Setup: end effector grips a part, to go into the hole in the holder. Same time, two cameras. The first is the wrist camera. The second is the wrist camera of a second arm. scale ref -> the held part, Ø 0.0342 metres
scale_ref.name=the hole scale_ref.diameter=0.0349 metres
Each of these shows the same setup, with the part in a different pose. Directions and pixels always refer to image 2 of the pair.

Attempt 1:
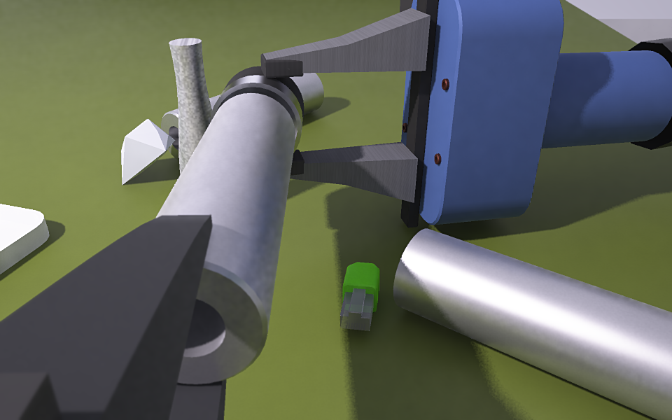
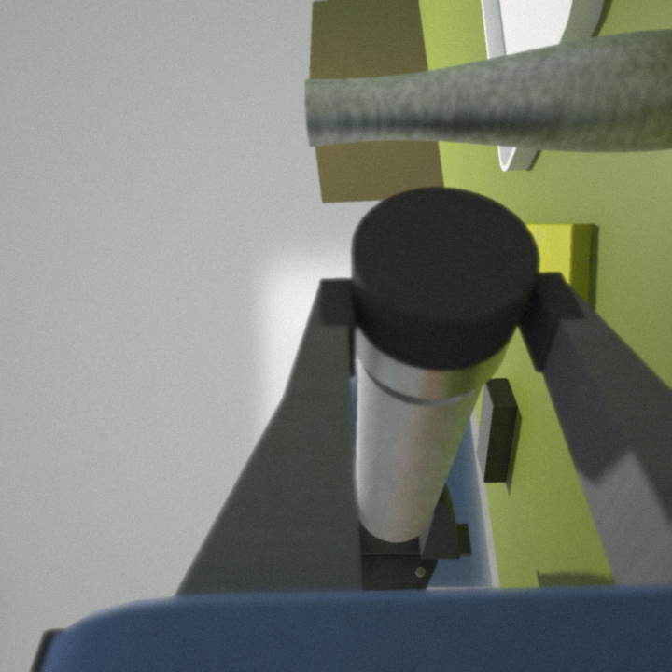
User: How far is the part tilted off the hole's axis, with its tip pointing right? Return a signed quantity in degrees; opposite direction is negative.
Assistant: 0

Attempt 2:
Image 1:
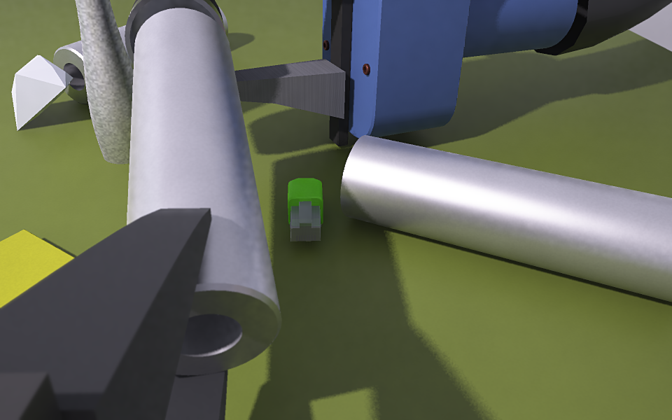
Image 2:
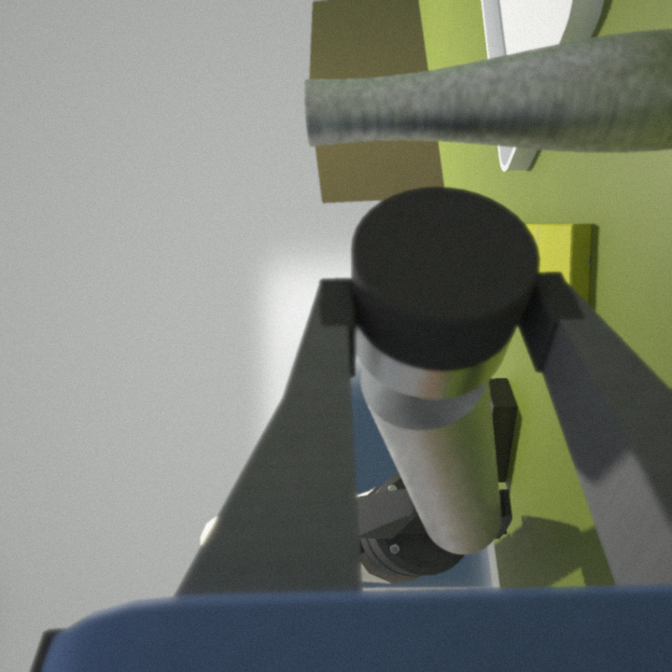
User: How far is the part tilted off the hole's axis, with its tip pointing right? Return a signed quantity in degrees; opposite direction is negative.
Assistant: -14

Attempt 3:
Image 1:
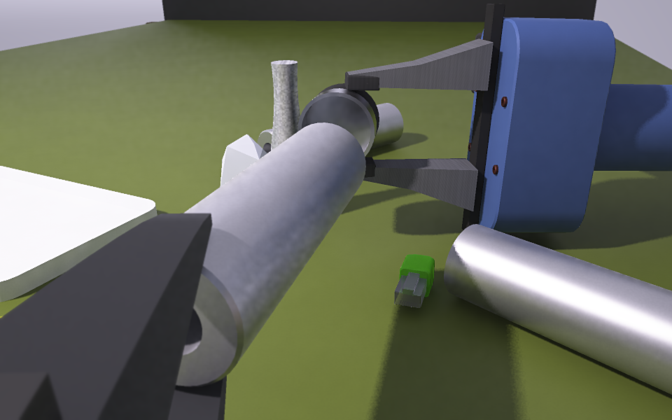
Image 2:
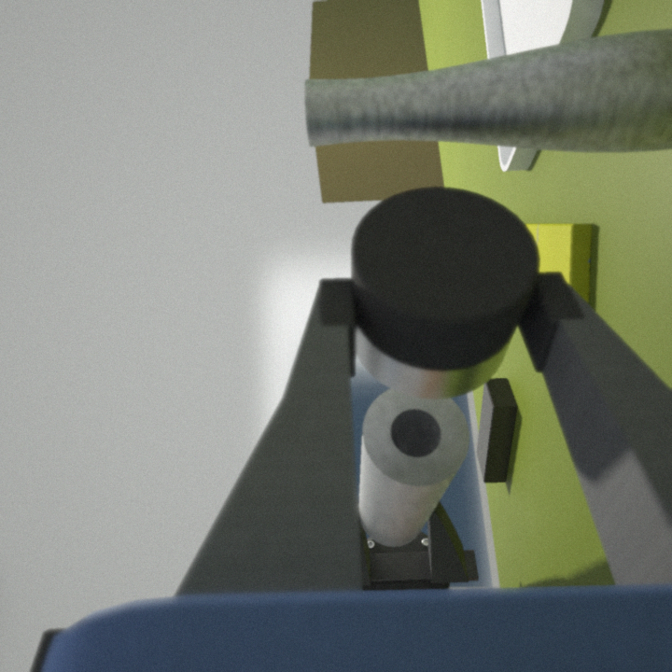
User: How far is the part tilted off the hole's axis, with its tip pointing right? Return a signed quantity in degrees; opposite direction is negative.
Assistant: 1

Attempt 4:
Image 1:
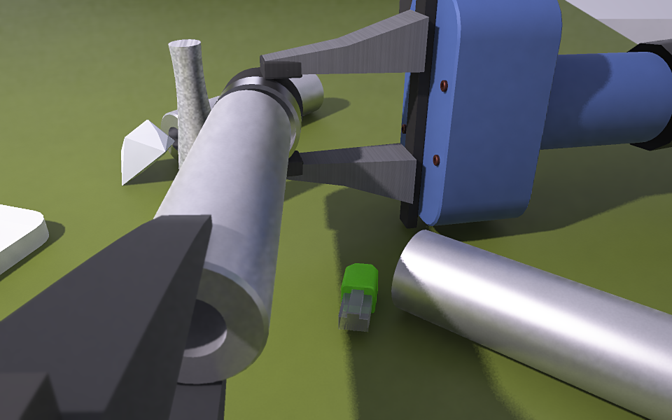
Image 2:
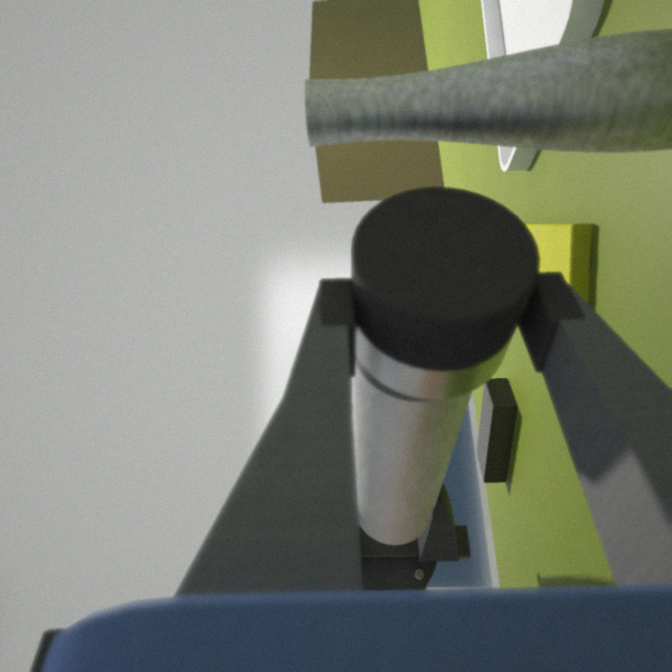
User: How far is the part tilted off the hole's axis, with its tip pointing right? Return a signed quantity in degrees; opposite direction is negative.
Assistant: -1

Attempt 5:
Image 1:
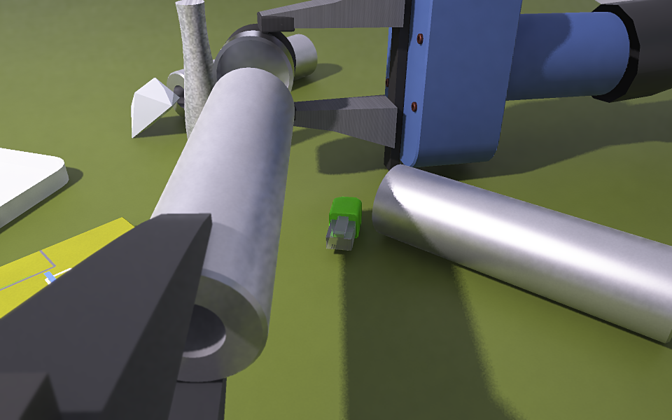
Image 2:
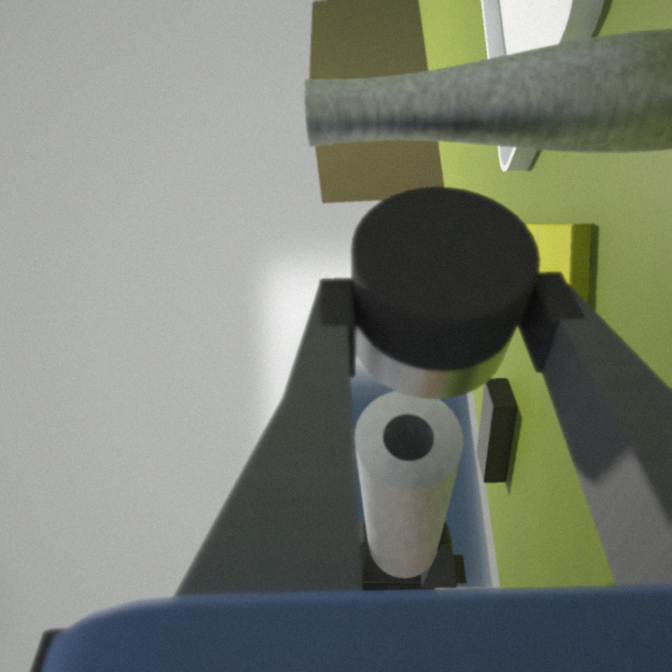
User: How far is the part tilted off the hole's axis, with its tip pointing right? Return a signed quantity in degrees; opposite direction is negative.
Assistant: -3

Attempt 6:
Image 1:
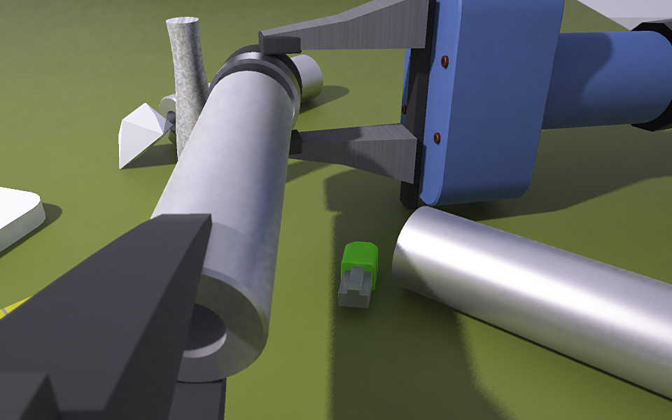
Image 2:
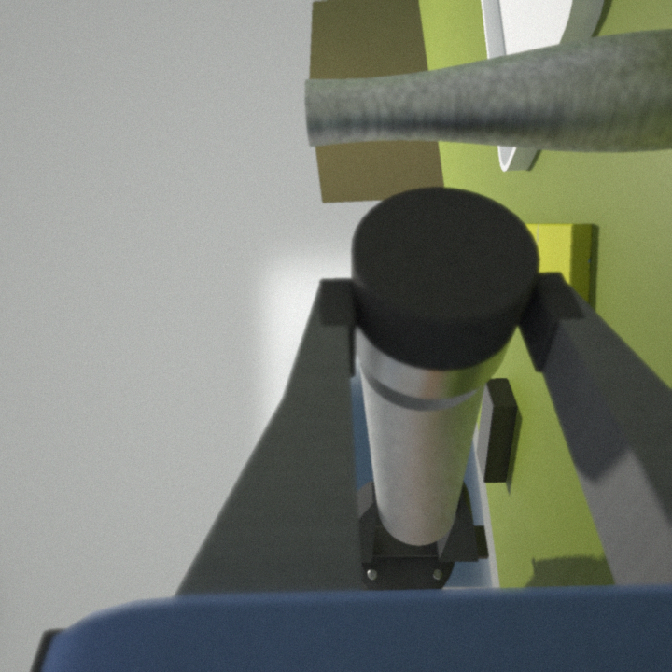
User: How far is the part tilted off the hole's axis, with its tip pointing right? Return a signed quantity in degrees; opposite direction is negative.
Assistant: -5
